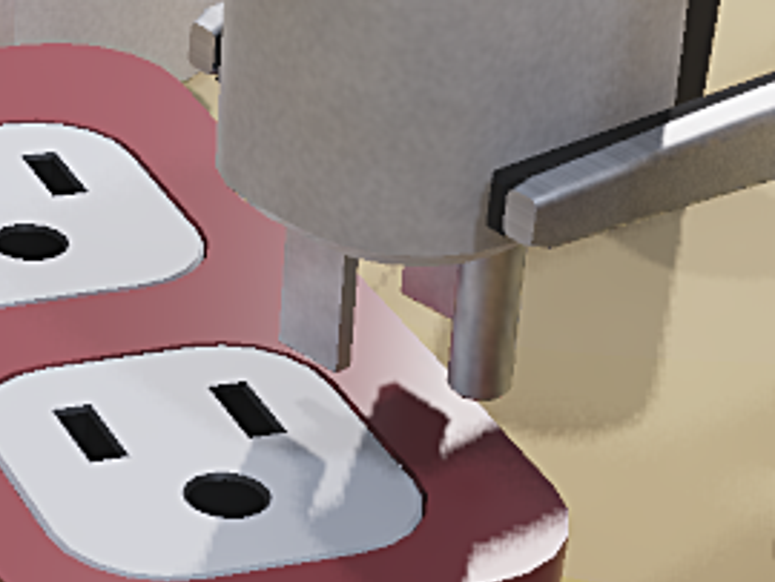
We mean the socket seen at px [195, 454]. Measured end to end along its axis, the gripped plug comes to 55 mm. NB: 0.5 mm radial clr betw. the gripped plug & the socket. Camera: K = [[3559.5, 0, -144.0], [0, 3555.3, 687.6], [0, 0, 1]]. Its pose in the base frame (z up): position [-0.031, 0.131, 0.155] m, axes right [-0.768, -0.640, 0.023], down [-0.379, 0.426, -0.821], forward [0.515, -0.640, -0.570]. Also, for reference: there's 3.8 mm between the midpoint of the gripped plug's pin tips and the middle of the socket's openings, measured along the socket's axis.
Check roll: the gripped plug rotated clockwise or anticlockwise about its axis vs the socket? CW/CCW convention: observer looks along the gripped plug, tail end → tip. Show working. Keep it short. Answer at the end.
Across its tip, its midline runs from [347, 318] to [501, 401]
Matched to the socket, that would run from [376, 310] to [471, 409]
So it's rolled about 18° anticlockwise
Answer: anticlockwise
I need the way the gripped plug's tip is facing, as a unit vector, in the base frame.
[-0.03, -0.01, -1.00]
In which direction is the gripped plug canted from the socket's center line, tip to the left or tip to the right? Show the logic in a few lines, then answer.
Tip at [423, 358]
20 mm back along its center line: [444, 115]
If it were straight, that would be at [454, 116]
The difference has a component of 10.1 px to the left
At about 14.03 px/mm, that's 10.1 / 14.03 = 0.7 mm
Its tail end leans asin(0.7 / 20) = 2° that way, so its tip points to the right
Answer: right
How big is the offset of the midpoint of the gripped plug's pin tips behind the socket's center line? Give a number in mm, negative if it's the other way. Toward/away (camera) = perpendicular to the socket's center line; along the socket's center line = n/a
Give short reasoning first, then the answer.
Tip at [423, 358], socket at [195, 454]
Gap along the axis ≈ 3.8 mm
Pushed straight in, it lands at [417, 403]
Its miss has a component of 73.7 px away from the viewer
Scale that way ≈ 6.72 px/mm
Offset = 73.7 / 6.72 = 11.0 mm
Answer: 11.0
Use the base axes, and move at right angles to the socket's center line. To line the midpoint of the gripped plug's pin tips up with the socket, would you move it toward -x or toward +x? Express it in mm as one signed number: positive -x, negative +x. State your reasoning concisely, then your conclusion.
Move to the right ≈ -16.0 mm, along [-0.86, -0.51, 0.00]
Move away from the viewer ≈ -11.0 mm, along [0.51, -0.86, 0.00]
x: -16.0 × -0.86 + -11.0 × 0.51 = 8.2 mm
Answer: -8.2
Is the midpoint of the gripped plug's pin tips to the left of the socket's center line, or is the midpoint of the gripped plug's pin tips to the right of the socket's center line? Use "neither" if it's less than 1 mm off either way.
right
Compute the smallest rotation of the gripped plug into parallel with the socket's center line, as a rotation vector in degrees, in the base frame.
[1, -2, 0]
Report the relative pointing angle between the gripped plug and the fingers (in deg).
91 degrees
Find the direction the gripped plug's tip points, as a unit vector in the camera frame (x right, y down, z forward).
[0.01, 0.83, 0.56]
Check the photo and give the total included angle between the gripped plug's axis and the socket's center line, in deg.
2 degrees
